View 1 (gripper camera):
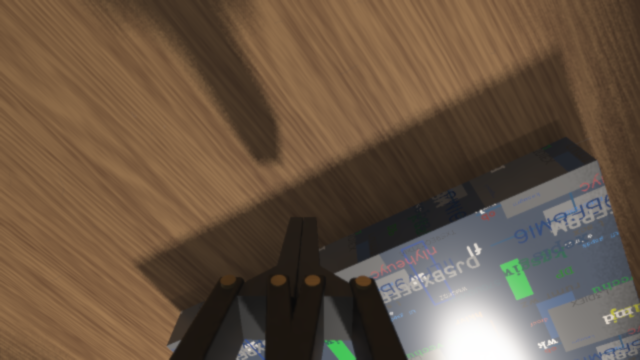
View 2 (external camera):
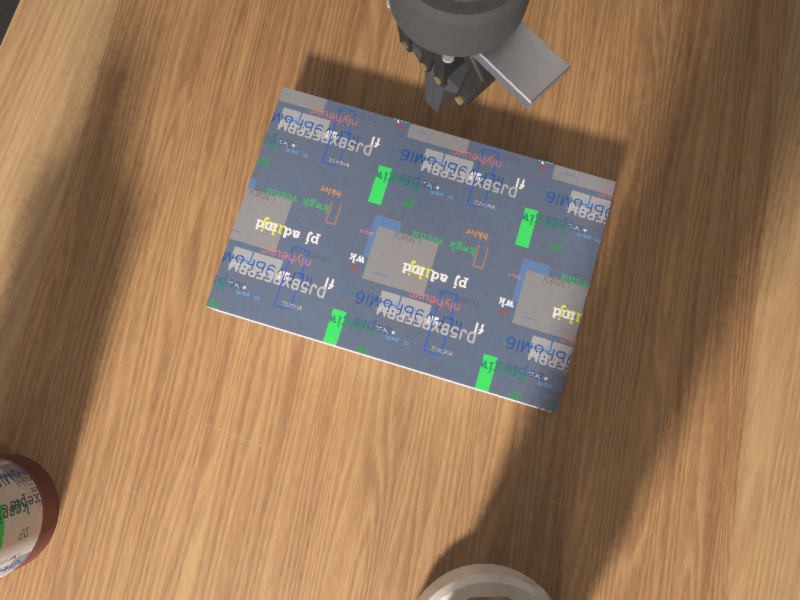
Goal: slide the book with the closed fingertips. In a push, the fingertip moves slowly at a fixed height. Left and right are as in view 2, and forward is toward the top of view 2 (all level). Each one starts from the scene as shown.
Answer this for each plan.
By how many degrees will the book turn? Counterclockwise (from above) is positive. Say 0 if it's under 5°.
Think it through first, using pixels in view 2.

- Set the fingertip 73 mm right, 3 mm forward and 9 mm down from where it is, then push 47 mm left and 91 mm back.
Center of mass: (413, 247)
Path: (566, 98) to (489, 251)
Looking along the push, its line passes 39 mm left of the center of mass.
Pushing on the left turns it clockwise.
Answer: -23

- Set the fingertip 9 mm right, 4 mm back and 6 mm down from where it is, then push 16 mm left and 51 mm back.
Center of mass: (413, 247)
Path: (456, 108) to (430, 193)
The line of the push goes through the center of mass.
That leaves almost no lever to turn it.
Answer: 0

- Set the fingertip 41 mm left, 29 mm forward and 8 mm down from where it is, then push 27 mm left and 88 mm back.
Center of mass: (413, 247)
Path: (372, 56) to (324, 199)
Looking along the push, its line passes 56 mm right of the center of mass.
Pushing on the right turns it counterclockwise.
Answer: 25
